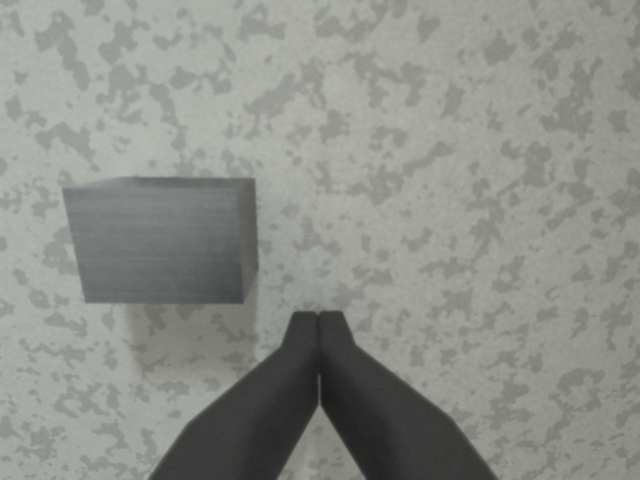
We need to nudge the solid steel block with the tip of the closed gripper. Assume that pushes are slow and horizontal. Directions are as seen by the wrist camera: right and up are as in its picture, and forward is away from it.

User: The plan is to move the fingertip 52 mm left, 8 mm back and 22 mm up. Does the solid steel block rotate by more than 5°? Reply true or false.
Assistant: true

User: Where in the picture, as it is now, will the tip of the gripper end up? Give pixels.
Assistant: (137, 271)

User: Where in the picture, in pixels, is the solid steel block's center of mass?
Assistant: (177, 235)

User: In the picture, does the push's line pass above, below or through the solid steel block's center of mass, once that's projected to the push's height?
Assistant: Below it

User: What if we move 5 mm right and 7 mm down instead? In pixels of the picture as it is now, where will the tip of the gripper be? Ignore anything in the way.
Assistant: (332, 363)
